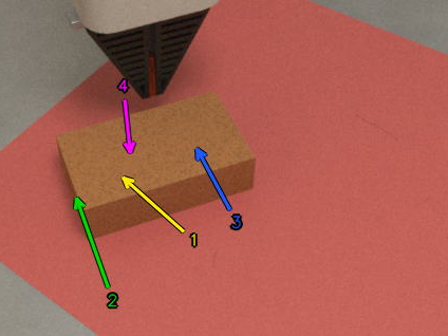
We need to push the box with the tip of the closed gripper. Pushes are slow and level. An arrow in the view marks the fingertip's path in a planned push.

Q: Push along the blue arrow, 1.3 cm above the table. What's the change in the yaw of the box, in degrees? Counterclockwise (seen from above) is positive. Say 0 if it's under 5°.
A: 25
